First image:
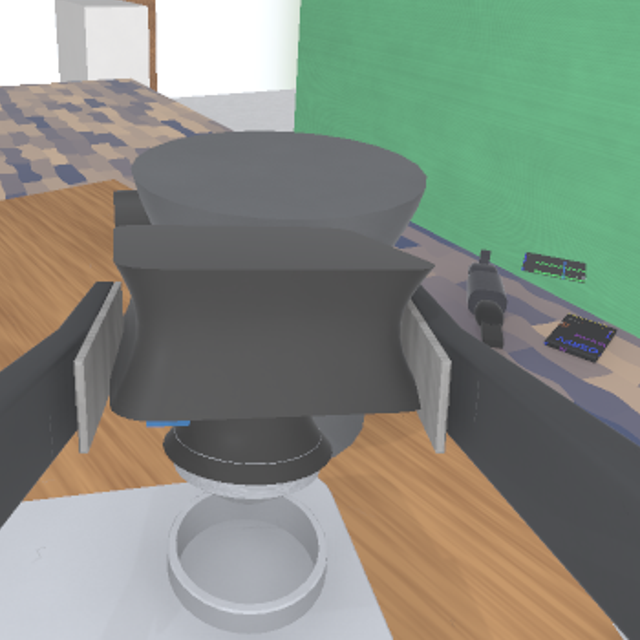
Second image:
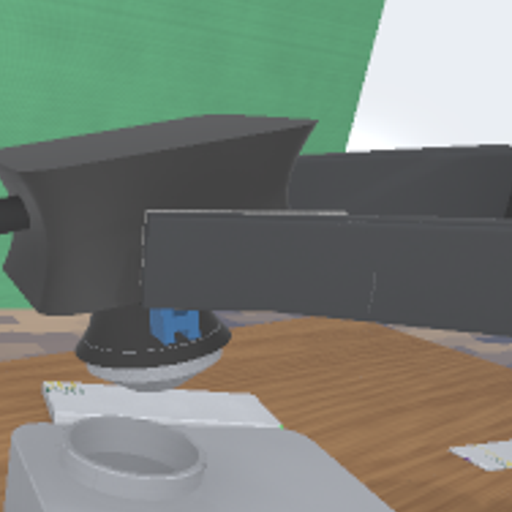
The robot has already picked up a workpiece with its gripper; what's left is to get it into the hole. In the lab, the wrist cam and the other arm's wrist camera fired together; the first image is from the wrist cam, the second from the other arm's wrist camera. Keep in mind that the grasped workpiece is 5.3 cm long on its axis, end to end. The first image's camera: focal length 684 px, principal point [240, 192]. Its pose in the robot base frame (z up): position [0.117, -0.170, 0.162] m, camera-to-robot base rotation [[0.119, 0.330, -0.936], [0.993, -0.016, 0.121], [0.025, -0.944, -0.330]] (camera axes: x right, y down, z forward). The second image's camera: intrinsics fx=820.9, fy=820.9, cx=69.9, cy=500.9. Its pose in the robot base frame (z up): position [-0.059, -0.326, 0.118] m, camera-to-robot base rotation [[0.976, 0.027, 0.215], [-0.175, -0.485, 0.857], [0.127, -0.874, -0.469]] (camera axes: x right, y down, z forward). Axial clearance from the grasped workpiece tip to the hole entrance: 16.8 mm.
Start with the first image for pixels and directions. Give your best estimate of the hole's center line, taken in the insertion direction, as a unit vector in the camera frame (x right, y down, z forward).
[-0.03, 0.94, 0.33]
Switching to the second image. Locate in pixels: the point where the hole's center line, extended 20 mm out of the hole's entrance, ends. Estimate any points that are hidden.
[148, 366]
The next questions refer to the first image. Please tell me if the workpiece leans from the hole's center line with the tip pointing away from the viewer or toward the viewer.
Toward
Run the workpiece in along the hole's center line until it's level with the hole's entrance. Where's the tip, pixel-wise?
[243, 548]
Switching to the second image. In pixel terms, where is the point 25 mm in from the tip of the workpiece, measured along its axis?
[145, 274]
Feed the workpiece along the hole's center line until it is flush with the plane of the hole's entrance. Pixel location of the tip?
[143, 446]
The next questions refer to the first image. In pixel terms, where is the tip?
[245, 487]
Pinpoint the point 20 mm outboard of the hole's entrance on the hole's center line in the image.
[250, 468]
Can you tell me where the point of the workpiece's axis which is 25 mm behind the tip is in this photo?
[250, 373]
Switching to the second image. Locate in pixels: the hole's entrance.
[134, 444]
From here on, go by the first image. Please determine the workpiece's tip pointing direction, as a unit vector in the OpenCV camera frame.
[-0.04, 1.00, 0.07]
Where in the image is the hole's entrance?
[247, 540]
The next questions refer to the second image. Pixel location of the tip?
[155, 381]
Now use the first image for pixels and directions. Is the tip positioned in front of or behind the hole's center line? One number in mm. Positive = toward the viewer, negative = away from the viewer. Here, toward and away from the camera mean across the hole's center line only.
2.2
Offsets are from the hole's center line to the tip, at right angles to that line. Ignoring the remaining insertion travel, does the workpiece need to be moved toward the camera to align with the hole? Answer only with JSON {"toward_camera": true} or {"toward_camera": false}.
{"toward_camera": false}
